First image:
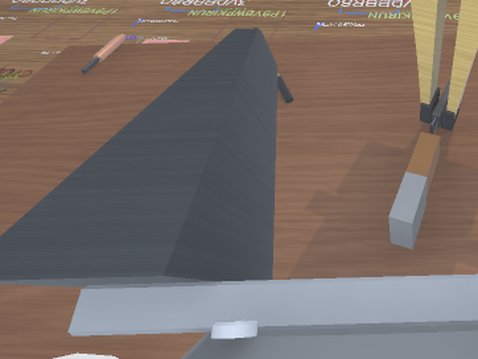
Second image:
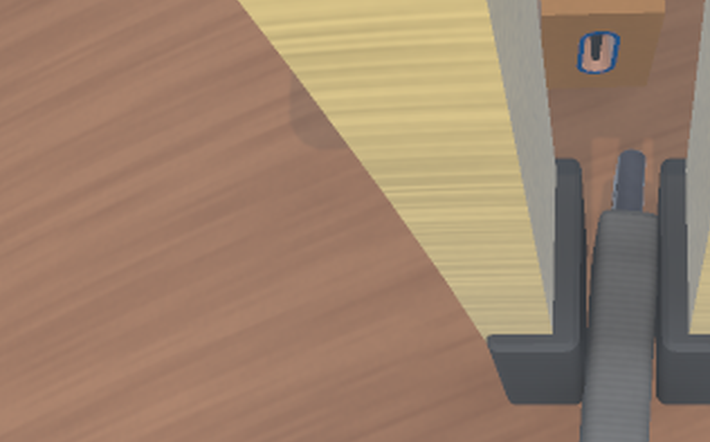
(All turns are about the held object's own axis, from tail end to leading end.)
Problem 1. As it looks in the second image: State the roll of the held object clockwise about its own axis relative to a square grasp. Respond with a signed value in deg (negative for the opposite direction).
+5
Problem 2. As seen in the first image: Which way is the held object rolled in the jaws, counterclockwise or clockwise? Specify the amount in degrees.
counterclockwise, 5°
